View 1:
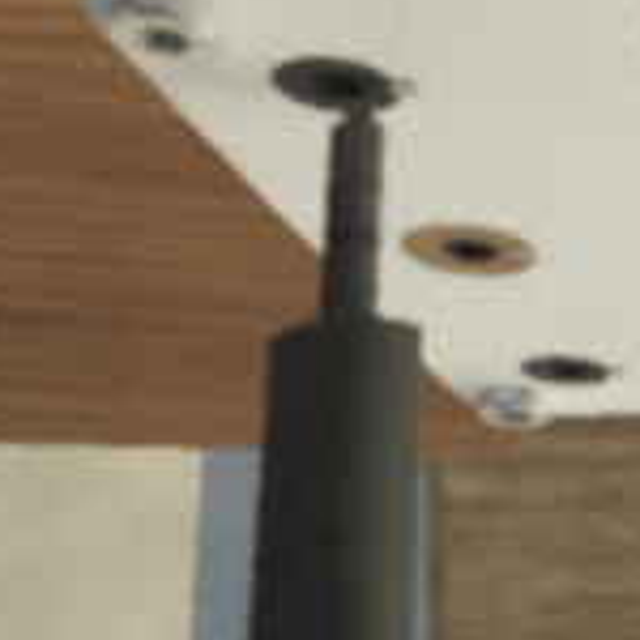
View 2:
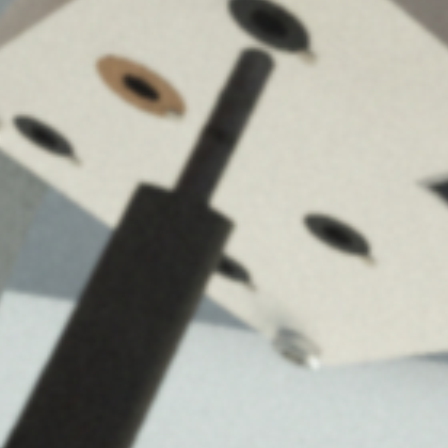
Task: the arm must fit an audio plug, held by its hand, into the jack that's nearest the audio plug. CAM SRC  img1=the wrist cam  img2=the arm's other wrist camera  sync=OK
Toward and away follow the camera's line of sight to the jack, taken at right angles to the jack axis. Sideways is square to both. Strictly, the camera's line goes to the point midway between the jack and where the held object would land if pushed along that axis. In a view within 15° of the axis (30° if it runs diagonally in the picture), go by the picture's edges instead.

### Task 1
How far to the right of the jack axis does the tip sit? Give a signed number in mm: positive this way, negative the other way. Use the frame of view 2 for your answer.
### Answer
0.8
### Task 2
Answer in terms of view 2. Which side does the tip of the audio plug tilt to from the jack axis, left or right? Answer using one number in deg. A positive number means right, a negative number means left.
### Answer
-6
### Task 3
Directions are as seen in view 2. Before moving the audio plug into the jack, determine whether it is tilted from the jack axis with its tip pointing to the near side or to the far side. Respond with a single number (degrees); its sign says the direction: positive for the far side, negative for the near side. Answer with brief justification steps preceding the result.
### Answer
If it were straight, the audio plug would be seen about 65° from end-on
It's seen about 74° from end-on
Its back end leans 74 - 65 = 9° to the far side, so its tip points to the near side
=> -9
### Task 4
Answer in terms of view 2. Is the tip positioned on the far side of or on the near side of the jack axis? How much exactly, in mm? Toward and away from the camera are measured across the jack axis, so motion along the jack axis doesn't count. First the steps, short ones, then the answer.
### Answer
View 2: tip at (261, 52), jack at (268, 23)
View 1: tip at (357, 121), jack at (336, 85)
Let g be the gap along the axis, d the offset away from view 2's camera, and s the offset to the right in view 2
s ≈ 0.8 mm
In view 2 it looks 2.5 mm out along the axis: 0.89 g + 0.45 d = 2.5
In view 1 it looks 1.9 mm across the axis (right is positive): 0.69 d + 0.72 s = 1.9
Solving: g = 1.8 mm, d = 1.9 mm
=> Far side, 1.9 mm
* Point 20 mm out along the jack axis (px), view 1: (250, 392)
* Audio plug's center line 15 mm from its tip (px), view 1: (346, 353)
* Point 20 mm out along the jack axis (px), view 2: (141, 224)
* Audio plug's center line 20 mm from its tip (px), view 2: (151, 276)
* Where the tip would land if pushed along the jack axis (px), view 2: (271, 36)
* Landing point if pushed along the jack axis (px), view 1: (364, 96)
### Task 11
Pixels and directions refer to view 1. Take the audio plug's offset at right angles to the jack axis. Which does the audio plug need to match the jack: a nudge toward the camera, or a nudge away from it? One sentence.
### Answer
It needs a nudge toward the camera.
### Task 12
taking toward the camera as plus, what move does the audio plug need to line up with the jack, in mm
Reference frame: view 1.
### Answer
+0.9 mm
